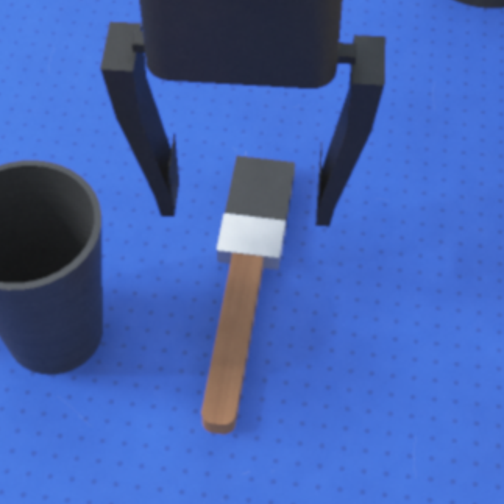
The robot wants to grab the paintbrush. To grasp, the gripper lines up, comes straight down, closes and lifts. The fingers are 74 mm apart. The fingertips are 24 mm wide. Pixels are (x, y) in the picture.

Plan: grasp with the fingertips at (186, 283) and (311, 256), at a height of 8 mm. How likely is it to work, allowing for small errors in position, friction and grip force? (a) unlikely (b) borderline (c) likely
b
